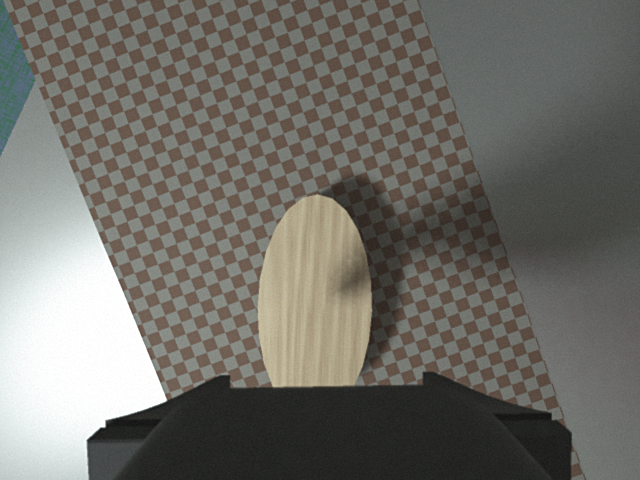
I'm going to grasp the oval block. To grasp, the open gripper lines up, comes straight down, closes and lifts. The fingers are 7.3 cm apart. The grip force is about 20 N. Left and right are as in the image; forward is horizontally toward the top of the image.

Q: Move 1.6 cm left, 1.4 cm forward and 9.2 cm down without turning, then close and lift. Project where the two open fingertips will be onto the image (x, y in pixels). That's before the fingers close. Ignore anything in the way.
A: (244, 295) and (355, 293)

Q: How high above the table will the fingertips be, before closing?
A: 0.1 cm

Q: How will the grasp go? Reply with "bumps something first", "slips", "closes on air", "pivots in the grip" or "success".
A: bumps something first

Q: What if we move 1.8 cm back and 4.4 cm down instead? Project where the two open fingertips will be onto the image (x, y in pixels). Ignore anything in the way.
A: (254, 377) and (396, 375)

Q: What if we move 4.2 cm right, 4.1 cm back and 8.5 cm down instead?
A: (333, 382) and (447, 380)

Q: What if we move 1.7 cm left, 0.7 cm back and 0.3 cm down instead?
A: (190, 397) and (376, 394)

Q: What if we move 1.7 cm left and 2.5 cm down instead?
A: (209, 358) and (369, 355)
